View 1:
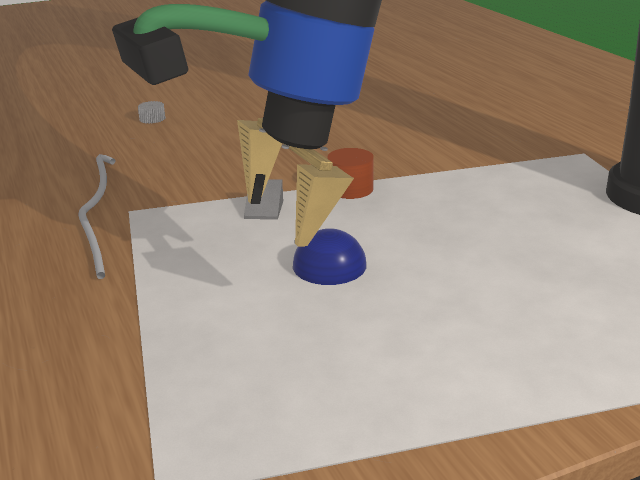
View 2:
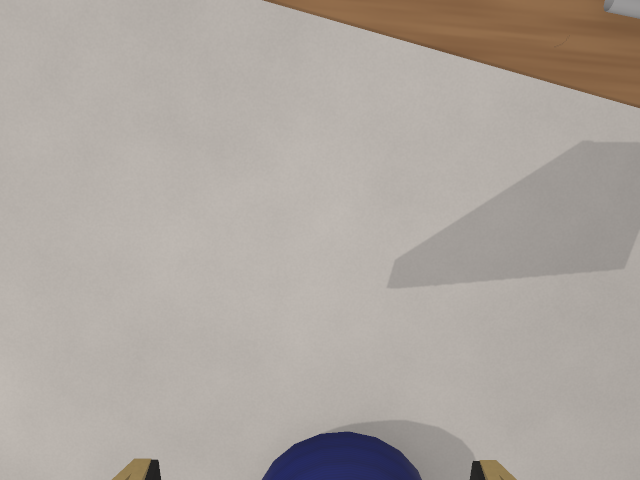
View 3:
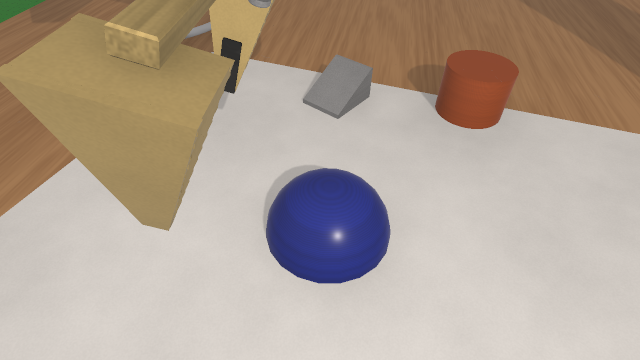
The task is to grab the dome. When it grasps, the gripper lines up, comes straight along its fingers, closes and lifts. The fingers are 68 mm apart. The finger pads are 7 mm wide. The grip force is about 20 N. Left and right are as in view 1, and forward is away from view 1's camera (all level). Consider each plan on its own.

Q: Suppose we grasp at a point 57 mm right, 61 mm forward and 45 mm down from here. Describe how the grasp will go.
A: The fingers miss it, and close on air.

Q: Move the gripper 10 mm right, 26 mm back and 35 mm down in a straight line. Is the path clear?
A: Yes.

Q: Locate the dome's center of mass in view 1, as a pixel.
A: (329, 253)

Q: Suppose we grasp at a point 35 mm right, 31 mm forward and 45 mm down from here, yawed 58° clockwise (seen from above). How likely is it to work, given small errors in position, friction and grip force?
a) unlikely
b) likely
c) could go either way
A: b
